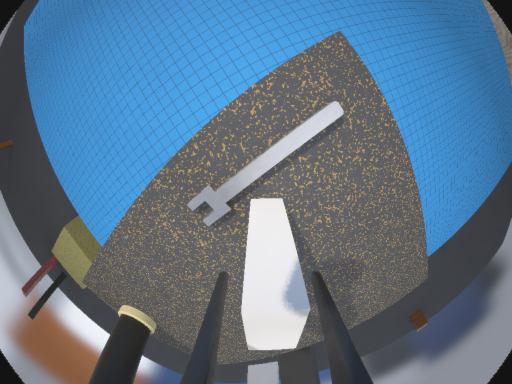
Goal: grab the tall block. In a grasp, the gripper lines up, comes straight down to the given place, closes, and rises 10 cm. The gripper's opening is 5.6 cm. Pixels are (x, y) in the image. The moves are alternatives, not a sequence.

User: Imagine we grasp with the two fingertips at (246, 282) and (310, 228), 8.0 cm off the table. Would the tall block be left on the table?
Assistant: Yes.

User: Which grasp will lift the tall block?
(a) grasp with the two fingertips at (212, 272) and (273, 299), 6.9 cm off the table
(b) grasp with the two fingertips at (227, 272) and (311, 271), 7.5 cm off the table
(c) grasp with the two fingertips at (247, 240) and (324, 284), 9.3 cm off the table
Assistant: (b)

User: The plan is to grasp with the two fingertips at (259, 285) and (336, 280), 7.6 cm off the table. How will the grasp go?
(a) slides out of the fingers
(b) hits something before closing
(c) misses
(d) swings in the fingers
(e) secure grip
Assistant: b

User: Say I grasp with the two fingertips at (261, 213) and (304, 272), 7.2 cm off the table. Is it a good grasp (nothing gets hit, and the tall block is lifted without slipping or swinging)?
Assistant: No

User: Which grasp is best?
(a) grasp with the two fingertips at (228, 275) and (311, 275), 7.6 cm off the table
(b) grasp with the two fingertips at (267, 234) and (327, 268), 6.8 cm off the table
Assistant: (a)
